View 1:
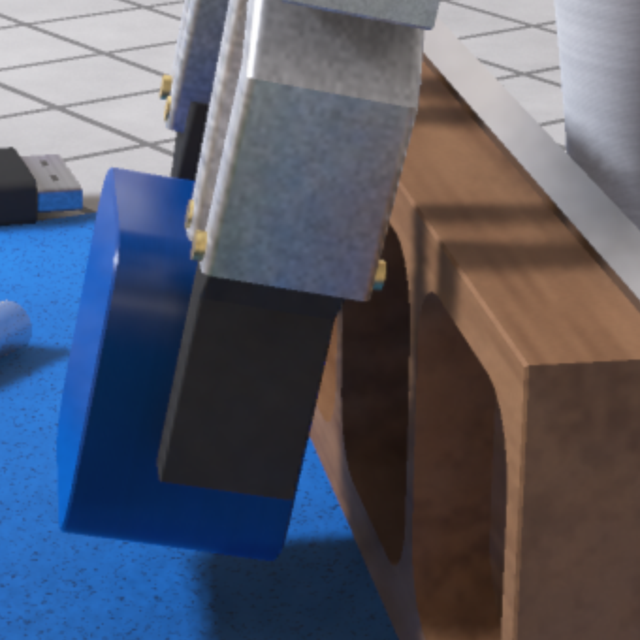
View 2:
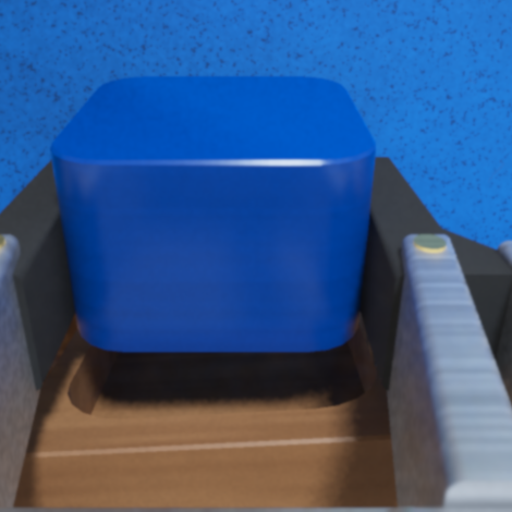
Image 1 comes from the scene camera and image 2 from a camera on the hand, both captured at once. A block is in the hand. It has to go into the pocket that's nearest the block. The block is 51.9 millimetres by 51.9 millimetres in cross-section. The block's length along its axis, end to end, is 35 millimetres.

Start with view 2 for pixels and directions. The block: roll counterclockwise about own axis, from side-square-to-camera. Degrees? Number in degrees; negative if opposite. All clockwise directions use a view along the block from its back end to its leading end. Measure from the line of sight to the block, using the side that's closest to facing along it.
-2.8
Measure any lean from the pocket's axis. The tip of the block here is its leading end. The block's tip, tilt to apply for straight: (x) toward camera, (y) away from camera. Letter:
x
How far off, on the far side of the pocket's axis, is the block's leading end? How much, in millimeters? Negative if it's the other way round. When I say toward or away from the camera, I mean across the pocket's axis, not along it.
1.6
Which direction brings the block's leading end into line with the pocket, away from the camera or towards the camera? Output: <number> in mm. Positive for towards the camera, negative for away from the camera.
1.6
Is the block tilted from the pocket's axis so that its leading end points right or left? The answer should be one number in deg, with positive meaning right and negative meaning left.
-2.7
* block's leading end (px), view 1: [293, 377]
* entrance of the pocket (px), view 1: [373, 364]
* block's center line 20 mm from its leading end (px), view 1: [176, 358]
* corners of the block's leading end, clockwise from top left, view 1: [308, 187], [344, 283], [277, 582], [250, 457]
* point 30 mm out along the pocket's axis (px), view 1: [196, 373]
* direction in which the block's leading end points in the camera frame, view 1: [0.96, 0.16, 0.23]
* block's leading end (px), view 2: [221, 273]
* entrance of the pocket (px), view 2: [225, 336]
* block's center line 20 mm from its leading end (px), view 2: [219, 186]
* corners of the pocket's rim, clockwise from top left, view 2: [119, 291], [341, 279], [390, 405], [48, 422]
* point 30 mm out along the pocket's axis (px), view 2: [214, 199]
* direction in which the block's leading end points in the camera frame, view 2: [0.00, 0.89, 0.45]
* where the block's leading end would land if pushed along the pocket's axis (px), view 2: [226, 332]
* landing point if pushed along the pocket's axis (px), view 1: [372, 372]
